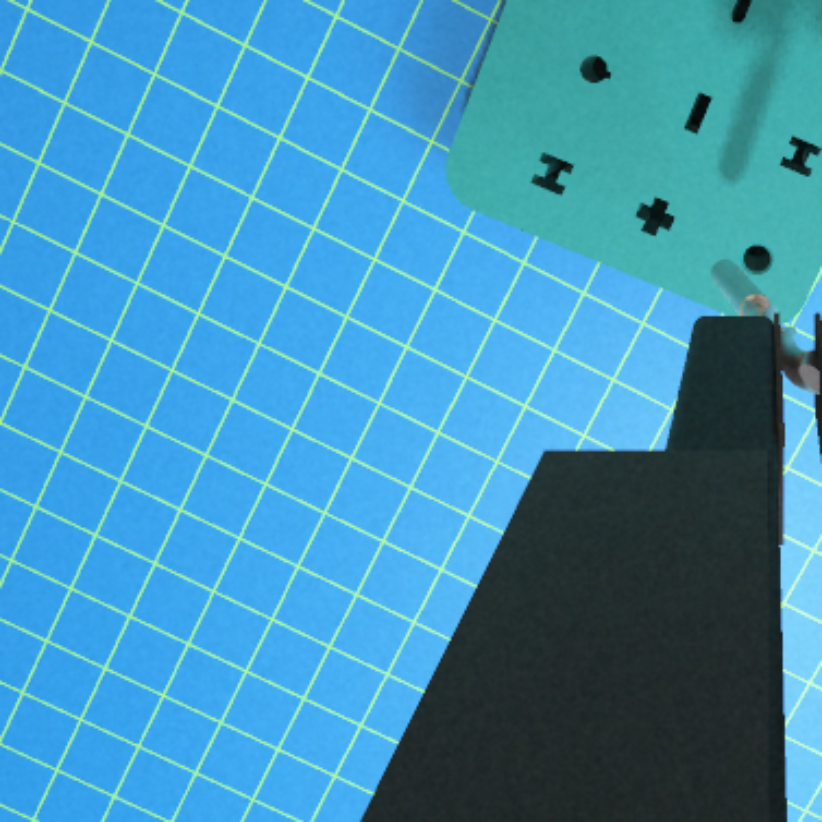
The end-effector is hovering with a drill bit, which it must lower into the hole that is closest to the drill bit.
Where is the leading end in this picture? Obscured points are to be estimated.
(724, 272)
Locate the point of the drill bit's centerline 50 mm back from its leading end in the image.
(779, 337)
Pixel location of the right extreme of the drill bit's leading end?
(735, 272)
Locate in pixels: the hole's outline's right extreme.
(770, 258)
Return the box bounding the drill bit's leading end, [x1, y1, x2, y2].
[713, 261, 735, 283]
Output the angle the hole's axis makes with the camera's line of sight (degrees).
11°
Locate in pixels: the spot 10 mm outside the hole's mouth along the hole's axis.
(756, 268)
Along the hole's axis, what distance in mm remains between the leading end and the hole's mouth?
Can't tell exactly when looking along the axis: about 6 to 31 mm. A side view would help.
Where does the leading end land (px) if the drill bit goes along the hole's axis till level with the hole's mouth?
(729, 247)
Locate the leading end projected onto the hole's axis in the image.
(755, 286)
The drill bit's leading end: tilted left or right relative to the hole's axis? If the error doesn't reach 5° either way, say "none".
Left
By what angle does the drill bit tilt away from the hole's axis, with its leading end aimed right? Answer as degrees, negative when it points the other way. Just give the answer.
-11
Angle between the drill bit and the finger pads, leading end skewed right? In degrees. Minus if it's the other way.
-11
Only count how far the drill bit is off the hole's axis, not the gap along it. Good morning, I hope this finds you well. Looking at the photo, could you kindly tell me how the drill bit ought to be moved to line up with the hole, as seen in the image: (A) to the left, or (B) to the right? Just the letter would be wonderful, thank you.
B
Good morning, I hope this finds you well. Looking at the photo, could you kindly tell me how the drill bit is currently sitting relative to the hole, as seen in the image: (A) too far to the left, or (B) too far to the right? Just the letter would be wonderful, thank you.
A
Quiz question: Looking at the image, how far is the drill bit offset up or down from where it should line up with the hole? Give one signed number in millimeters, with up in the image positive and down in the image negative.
+2.5 mm
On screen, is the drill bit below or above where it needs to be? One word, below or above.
above
